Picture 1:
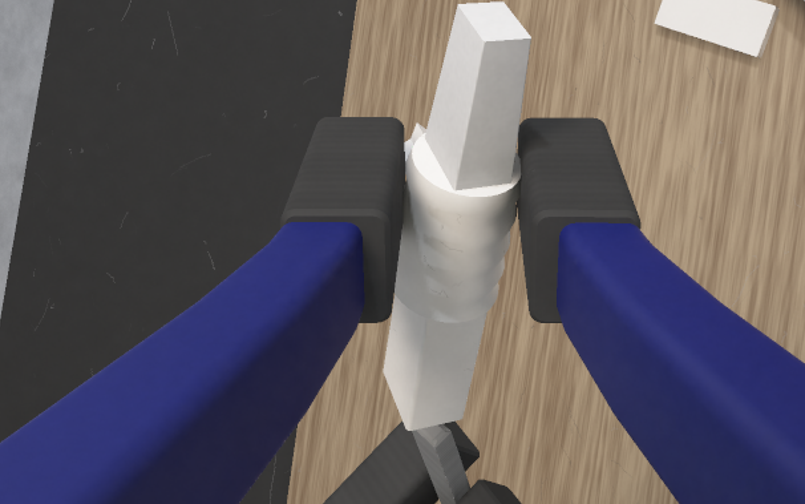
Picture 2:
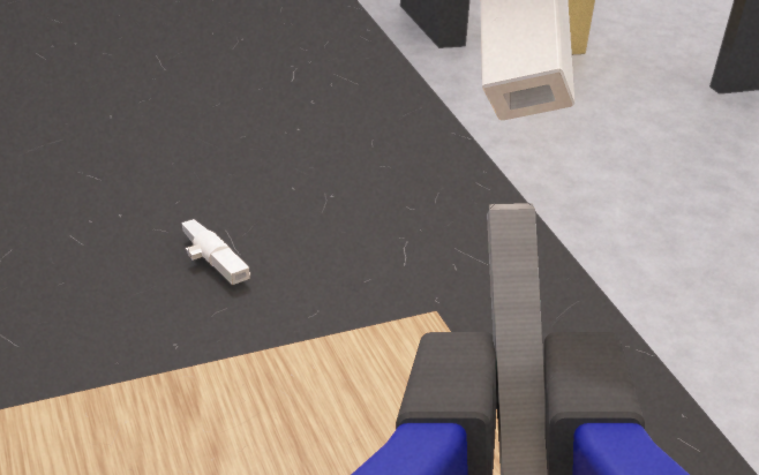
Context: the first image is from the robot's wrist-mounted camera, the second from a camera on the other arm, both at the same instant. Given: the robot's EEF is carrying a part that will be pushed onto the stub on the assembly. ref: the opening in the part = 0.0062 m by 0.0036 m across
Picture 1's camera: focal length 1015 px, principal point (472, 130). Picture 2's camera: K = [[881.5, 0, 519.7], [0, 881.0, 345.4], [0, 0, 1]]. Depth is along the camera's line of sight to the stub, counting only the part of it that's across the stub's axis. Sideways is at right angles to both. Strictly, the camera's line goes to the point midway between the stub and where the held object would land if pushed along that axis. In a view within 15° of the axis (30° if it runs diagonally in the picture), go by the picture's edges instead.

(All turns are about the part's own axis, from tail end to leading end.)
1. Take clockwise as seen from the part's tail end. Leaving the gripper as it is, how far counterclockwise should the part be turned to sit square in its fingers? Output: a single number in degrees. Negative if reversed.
-21
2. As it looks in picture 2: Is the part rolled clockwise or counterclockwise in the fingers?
Clockwise
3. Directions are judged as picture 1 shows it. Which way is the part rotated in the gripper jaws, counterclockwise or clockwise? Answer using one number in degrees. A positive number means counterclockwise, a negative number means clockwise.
+21
